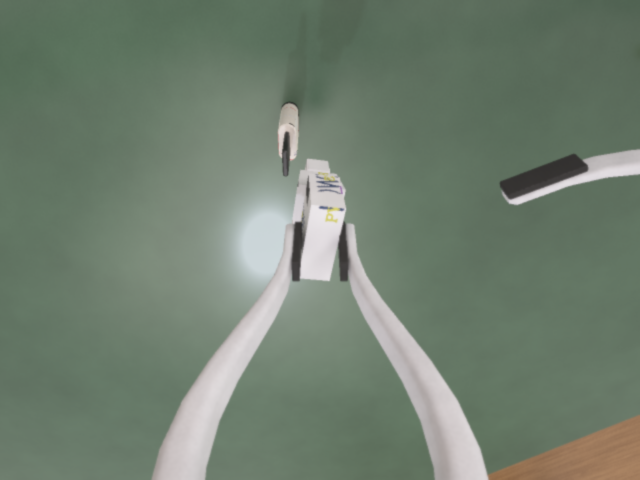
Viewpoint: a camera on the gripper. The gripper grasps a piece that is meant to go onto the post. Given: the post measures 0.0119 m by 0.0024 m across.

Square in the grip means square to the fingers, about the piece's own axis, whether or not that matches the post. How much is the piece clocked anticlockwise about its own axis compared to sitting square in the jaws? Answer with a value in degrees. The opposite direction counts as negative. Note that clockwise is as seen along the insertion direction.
-9
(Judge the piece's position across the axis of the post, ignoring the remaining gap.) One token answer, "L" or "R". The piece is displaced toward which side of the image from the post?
R
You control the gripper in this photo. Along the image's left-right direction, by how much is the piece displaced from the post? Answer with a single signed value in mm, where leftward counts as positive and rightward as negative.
-12.5 mm
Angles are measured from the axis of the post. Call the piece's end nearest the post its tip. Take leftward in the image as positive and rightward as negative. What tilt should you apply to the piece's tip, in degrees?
-3°
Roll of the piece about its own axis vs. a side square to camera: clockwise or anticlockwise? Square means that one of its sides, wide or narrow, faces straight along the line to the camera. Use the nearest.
Clockwise
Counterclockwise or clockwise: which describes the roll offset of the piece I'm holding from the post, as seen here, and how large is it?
Clockwise, 9°.
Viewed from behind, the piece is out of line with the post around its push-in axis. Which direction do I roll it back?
Counterclockwise
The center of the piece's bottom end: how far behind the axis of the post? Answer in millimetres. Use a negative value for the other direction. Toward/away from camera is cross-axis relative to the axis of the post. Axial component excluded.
6.0
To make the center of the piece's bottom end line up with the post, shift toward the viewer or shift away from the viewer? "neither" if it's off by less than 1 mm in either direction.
Toward
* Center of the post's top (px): (285,164)
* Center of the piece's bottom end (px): (314,179)
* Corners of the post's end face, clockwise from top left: (283,152), (285,152), (287,175), (284,175)
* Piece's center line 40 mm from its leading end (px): (319,233)
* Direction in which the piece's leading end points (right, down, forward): [-0.06, -0.58, 0.81]
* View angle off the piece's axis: 28°
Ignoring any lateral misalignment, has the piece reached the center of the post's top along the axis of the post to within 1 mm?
Yes
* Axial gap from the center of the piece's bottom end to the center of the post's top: 0.4 mm
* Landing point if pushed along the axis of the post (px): (314,179)
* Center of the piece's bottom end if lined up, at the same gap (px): (285,164)
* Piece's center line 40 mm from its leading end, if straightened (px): (314,233)
